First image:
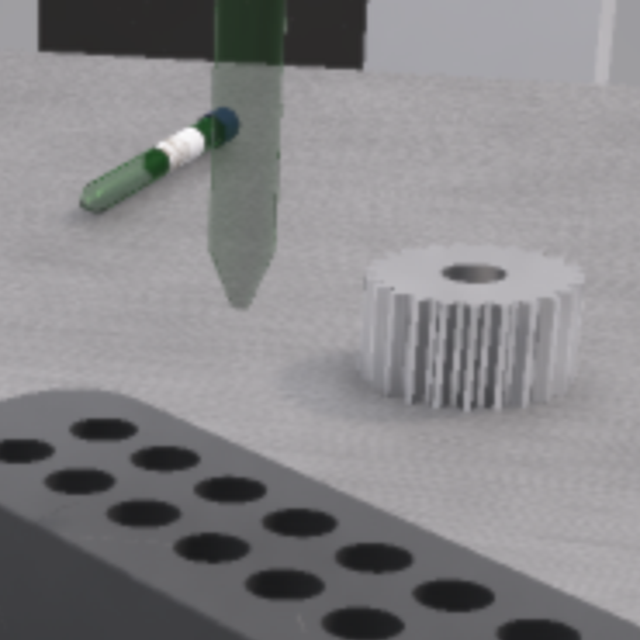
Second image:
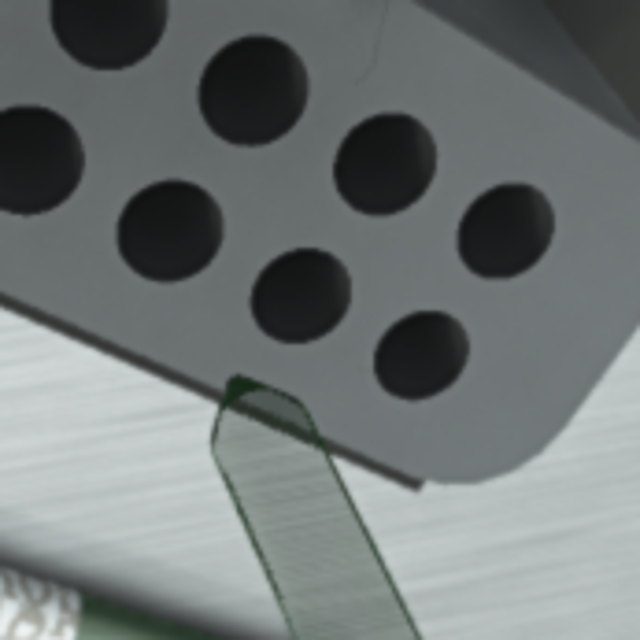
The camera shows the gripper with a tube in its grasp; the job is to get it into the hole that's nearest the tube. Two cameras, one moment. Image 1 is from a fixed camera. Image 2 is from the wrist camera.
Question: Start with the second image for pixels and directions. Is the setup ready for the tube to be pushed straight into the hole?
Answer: Yes. It's lined up and straight, so slide it straight in.
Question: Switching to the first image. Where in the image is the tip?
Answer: (240, 307)
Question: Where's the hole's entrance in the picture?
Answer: (230, 489)
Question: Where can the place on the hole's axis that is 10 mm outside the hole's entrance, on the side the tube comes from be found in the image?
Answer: (232, 419)
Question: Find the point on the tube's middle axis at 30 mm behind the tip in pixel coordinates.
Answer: (248, 73)
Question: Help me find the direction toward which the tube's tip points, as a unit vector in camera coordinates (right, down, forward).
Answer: [0.03, 0.87, 0.48]
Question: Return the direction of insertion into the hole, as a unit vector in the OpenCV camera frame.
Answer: [0.03, 0.87, 0.48]
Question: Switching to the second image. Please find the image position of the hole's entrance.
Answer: (170, 232)
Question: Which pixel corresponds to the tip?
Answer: (237, 385)
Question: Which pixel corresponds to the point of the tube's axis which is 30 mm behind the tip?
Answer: (339, 600)
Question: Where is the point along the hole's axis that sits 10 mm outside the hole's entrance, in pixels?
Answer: (197, 288)
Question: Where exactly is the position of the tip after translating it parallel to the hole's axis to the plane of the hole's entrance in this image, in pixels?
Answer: (167, 236)
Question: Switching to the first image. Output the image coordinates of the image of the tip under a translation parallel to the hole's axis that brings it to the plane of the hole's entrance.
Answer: (233, 489)
